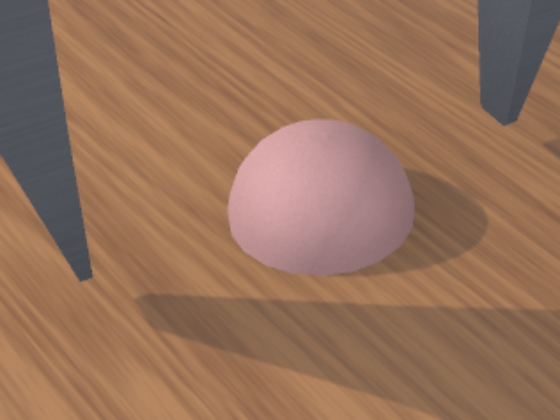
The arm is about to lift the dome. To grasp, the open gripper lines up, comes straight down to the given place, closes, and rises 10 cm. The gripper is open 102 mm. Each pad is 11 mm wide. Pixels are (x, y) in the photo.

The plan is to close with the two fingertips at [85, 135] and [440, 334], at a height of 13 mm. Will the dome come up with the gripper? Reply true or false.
false
